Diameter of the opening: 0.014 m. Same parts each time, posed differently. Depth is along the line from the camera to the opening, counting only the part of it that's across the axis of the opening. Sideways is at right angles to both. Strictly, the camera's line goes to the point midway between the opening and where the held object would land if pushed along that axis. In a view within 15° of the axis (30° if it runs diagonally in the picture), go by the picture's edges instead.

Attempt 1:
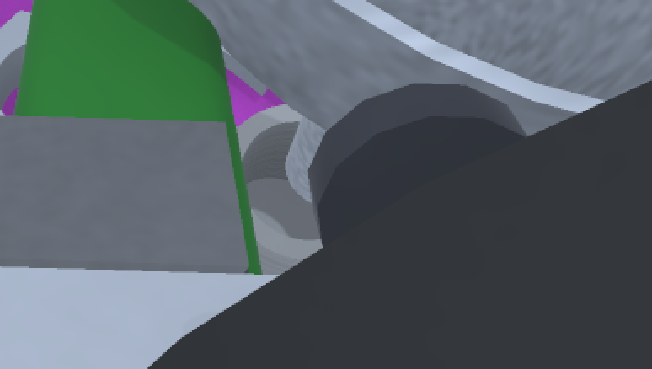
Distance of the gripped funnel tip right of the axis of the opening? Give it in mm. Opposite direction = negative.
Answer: 1.5
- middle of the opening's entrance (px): (302, 178)
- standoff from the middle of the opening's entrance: 4.6 mm

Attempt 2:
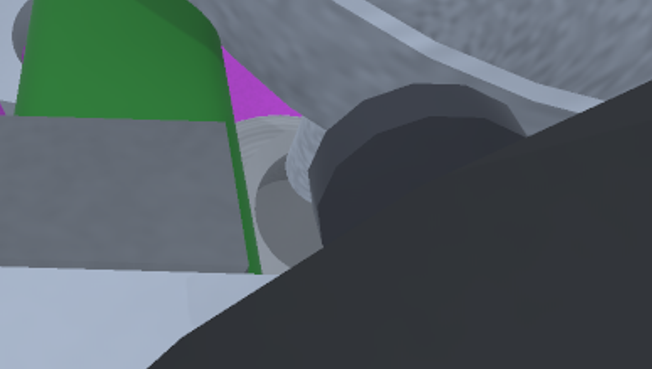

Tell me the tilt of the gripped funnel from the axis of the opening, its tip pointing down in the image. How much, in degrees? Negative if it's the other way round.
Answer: 9

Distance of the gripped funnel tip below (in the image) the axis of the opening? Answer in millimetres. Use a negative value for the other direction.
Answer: -4.0

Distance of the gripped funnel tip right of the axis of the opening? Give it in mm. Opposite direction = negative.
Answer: 0.4
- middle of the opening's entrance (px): (319, 210)

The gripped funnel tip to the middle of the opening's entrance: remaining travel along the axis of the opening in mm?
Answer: Hard to tell from nearly end-on: probably 0 to 9 mm. A look from the side would help.

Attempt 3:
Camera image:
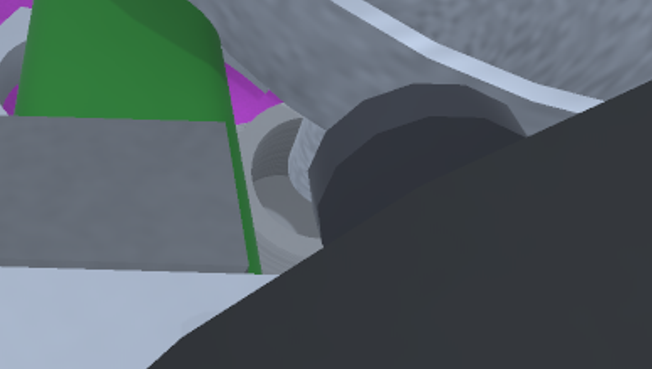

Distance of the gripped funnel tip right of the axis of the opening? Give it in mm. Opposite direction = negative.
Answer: 0.7
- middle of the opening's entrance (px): (314, 176)
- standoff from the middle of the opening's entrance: 2.1 mm

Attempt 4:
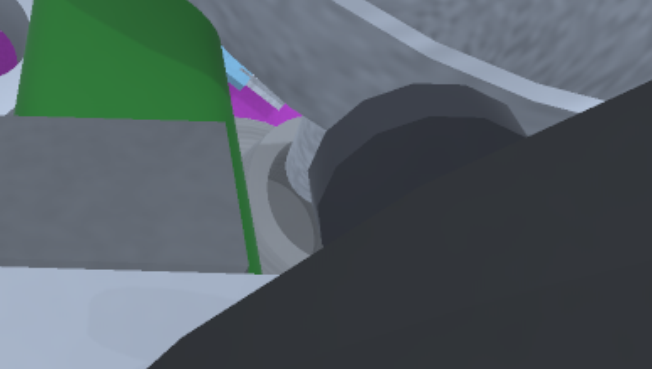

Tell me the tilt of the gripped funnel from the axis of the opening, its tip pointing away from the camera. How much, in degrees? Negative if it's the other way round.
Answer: 8

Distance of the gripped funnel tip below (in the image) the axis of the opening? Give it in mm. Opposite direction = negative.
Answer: -2.6
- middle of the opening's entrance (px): (327, 196)
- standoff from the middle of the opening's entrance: 2.0 mm

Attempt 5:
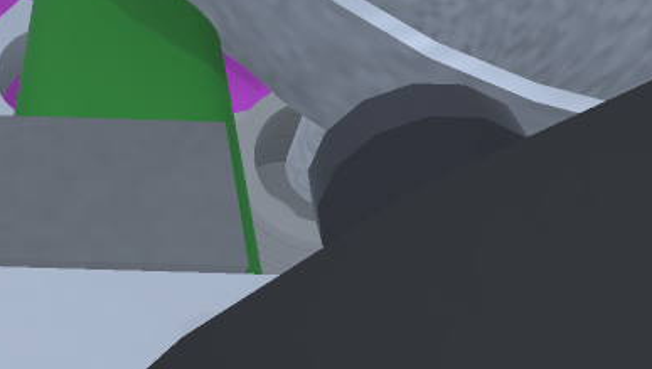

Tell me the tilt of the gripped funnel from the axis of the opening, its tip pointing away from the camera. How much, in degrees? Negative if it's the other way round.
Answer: 0

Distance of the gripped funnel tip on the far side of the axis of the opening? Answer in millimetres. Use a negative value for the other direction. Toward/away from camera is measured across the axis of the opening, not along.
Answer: -1.1

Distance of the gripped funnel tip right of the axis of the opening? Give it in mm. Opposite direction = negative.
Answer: 1.1
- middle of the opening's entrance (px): (317, 160)
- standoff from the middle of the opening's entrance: 0.9 mm

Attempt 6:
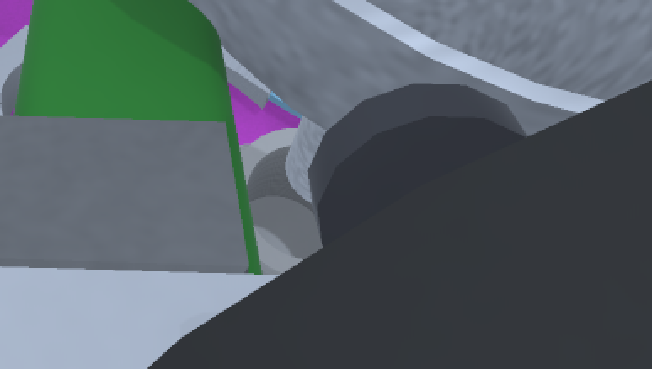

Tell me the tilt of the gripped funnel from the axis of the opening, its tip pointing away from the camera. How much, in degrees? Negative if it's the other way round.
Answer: 0

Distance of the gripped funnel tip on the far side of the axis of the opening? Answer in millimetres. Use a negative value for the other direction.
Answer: 0.0

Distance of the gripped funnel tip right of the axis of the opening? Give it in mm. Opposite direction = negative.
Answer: 0.0
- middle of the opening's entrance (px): (305, 200)
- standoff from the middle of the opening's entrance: 10.1 mm

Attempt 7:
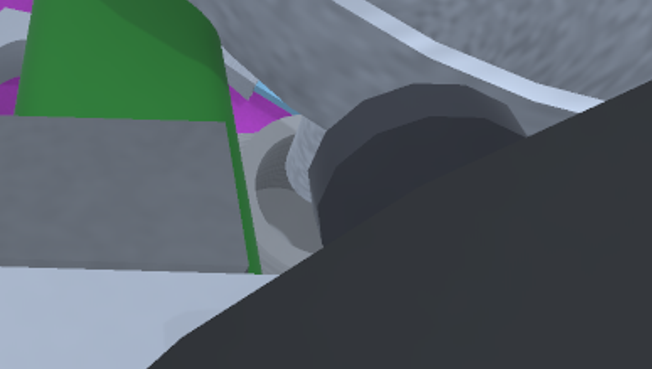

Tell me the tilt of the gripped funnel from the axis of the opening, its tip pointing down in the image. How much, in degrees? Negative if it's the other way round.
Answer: 0

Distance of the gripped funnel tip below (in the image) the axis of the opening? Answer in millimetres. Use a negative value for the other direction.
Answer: -1.6
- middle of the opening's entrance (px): (318, 191)
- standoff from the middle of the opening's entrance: 2.4 mm

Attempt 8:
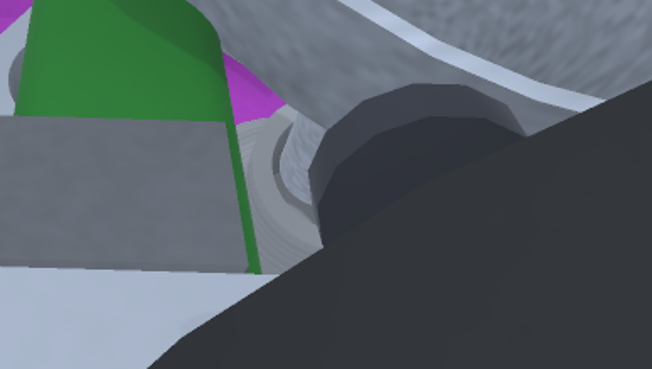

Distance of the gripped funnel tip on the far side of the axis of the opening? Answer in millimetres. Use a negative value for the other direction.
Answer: -2.6

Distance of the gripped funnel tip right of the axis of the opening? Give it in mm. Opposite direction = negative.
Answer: -1.6
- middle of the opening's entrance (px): (334, 169)
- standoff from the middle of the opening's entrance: 3.3 mm
